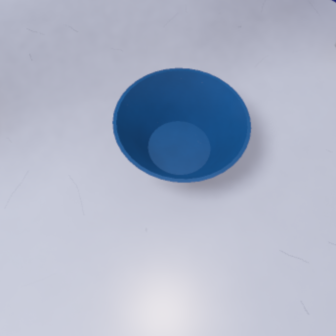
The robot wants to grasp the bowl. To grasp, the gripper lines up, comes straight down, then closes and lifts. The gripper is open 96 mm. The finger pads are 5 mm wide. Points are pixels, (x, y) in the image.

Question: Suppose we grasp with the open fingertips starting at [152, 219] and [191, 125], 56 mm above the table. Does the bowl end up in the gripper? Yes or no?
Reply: No
